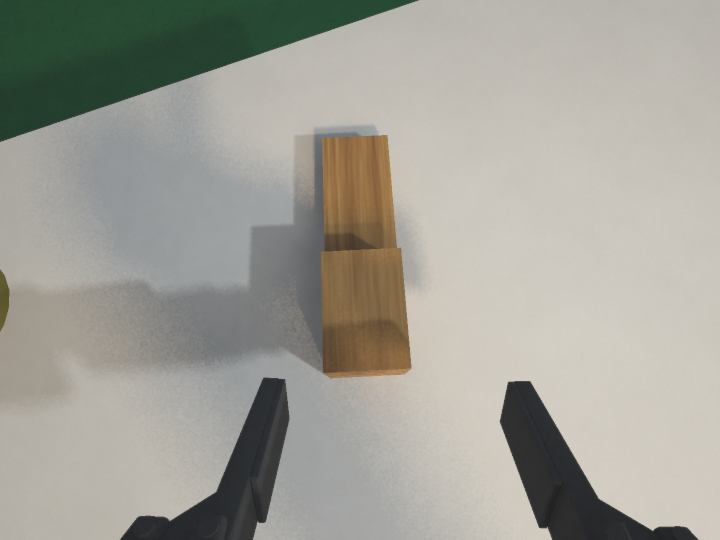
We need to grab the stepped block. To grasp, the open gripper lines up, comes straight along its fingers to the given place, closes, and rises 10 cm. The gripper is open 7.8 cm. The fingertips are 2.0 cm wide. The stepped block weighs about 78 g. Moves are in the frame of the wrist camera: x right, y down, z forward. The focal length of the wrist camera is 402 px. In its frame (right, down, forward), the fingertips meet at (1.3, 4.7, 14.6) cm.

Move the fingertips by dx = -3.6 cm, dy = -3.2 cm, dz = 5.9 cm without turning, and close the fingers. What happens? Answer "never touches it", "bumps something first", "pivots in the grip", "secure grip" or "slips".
bumps something first

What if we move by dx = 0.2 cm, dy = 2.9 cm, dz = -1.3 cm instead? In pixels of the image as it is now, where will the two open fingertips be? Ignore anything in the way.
(287, 498) and (524, 502)

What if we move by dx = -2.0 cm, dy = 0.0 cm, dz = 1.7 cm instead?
(247, 385) and (439, 387)

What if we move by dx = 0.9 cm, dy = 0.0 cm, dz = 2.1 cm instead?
(317, 382) and (506, 385)

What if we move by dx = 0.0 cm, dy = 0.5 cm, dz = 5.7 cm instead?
(307, 373) and (462, 375)

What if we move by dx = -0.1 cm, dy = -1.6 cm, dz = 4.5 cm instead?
(303, 334) and (467, 335)

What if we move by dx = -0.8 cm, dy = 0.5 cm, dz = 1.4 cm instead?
(274, 399) and (471, 402)

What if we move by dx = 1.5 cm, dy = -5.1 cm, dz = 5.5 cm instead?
(338, 261) and (494, 262)
